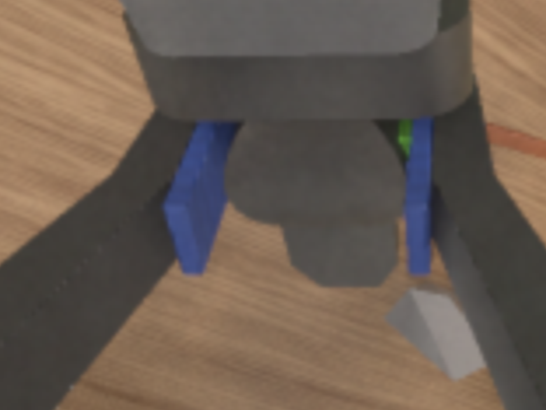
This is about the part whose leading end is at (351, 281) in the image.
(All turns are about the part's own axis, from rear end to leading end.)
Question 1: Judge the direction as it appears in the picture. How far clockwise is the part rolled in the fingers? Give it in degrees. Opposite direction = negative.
0
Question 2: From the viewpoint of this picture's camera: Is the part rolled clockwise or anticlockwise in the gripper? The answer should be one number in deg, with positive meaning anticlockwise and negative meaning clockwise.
0
